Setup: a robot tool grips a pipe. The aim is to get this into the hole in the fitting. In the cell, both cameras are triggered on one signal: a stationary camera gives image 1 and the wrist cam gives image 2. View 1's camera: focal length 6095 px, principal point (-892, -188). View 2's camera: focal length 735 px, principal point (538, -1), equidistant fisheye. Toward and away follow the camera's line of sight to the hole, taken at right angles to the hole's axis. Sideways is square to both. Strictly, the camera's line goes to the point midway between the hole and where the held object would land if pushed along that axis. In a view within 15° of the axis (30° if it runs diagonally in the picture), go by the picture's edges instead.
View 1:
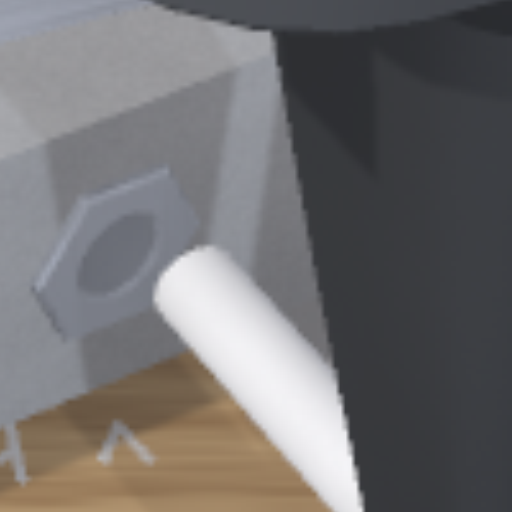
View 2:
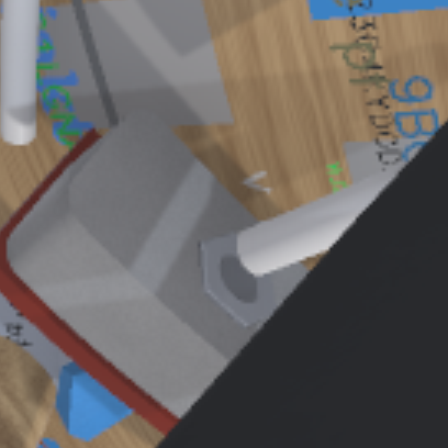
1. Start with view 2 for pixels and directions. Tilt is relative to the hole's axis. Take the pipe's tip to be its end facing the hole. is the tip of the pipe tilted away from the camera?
no

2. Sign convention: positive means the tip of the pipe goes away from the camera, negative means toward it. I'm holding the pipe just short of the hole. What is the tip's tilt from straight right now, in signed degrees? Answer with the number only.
-3.3

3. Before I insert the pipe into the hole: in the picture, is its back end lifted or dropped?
Dropped

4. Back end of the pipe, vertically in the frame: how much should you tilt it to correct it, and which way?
7.6°, up

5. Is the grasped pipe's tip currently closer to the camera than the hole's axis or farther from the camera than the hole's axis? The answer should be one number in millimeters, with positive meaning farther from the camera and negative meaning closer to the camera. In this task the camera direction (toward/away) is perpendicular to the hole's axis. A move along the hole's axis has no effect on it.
-1
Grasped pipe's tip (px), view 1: (193, 283)
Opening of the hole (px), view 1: (120, 257)
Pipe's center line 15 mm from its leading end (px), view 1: (290, 392)
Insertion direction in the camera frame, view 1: [-0.52, -0.50, 0.69]
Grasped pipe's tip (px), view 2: (252, 252)
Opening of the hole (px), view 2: (241, 277)
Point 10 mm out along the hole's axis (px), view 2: (281, 253)
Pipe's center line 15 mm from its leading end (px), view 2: (327, 222)
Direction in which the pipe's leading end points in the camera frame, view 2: [-0.89, 0.43, 0.12]
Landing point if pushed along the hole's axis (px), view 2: (228, 267)
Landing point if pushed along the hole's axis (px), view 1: (147, 243)
